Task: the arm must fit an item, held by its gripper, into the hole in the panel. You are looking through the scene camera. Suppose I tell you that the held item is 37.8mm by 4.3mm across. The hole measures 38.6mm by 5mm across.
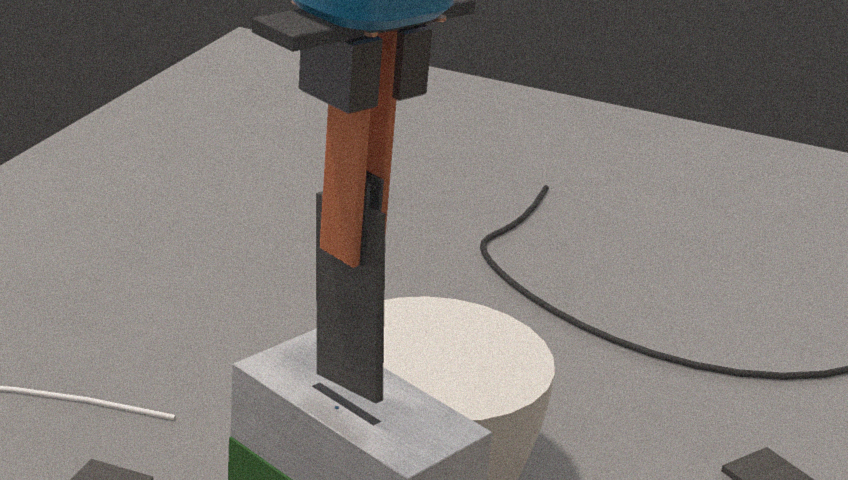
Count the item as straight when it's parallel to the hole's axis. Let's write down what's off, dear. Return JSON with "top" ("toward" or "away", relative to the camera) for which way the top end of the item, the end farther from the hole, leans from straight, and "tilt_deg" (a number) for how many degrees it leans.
{"top": "away", "tilt_deg": 6.9}

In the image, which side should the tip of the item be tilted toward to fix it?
Left

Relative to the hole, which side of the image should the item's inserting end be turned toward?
Left

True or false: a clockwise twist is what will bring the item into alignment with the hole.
False

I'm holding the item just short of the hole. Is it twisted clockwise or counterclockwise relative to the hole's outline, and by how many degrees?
Clockwise, 2.7 degrees.

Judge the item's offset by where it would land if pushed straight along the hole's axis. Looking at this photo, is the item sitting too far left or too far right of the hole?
It's sitting too far right.

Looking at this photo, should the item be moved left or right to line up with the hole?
It should be moved left.

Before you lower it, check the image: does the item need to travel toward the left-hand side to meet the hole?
Yes
